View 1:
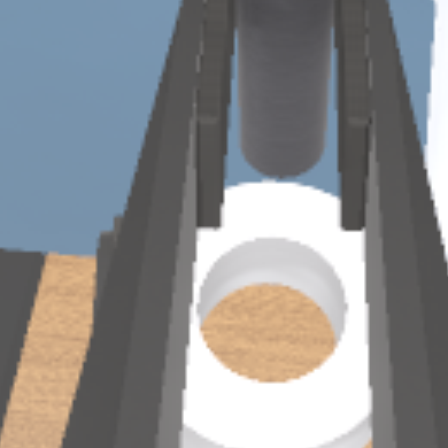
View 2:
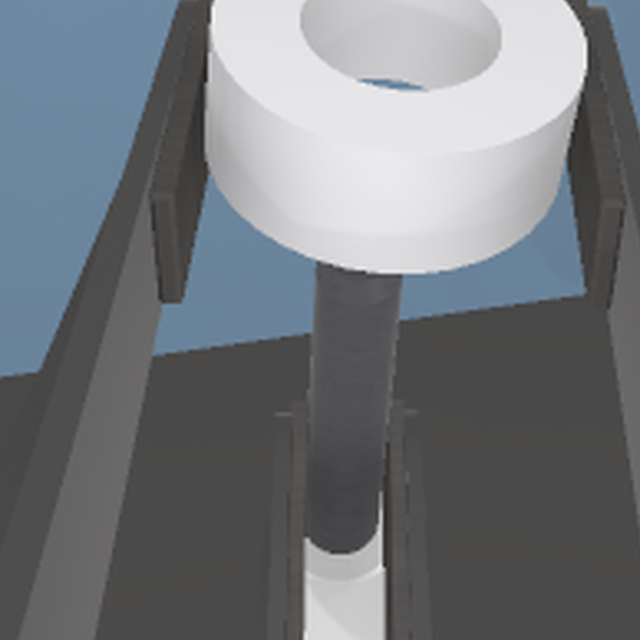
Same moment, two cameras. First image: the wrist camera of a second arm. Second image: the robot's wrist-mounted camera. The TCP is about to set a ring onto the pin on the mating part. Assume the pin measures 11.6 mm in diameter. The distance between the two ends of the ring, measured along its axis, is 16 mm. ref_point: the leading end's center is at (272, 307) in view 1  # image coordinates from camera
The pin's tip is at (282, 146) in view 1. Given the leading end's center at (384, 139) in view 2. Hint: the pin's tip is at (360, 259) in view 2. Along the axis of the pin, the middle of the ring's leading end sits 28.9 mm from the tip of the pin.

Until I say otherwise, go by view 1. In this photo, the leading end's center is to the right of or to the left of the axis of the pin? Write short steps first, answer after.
Leading end at (272, 307), pin at (282, 146)
Gap along the axis ≈ 28.9 mm
Pushed straight on, it lands at (273, 213)
Its miss has a component of 8.0 px to the left
Scale that way ≈ 7.56 px/mm
Offset = 8.0 / 7.56 = 1.1 mm
So: left
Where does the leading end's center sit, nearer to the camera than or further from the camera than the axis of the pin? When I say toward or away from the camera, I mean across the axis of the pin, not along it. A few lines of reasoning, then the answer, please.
View 1: leading end at (272, 307), pin at (282, 146)
View 2: leading end at (384, 139), pin at (360, 259)
Let g be the gap along the axis, d the offset away from view 1's camera, and s the offset to the right in view 1
s ≈ -1.1 mm
In view 1 it looks 22.7 mm out along the axis: 0.49 g - 0.87 d = 22.7
In view 2 it looks 13.2 mm out along the axis: 0.69 g + 0.72 d - 0.05 s = 13.2
Solving: g = 29.1 mm, d = -9.7 mm
So: nearer
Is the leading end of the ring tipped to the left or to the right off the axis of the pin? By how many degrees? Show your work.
Leading end at (272, 307)
10 mm back along its center line: (268, 335)
If it were straight, that would be at (272, 335)
The difference has a component of 3.2 px to the left
At about 6.64 px/mm, that's 3.2 / 6.64 = 0.5 mm
Its back end leans asin(0.5 / 10) = 3° that way, so its leading end points to the right
So: 3° right
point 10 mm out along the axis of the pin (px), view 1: (281, 183)
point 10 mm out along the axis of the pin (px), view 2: (364, 203)
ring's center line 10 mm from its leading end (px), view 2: (395, 70)
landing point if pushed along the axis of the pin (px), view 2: (370, 318)
